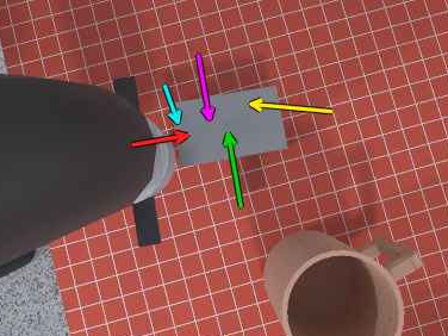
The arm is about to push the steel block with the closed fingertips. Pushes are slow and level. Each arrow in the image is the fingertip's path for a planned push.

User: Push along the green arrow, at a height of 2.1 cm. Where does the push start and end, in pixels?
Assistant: From (241, 206) to (228, 134)

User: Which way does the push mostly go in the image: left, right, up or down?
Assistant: up

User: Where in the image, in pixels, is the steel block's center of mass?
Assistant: (228, 127)

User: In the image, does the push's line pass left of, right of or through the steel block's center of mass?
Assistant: Through it

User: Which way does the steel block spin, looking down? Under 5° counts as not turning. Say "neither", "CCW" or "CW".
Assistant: neither
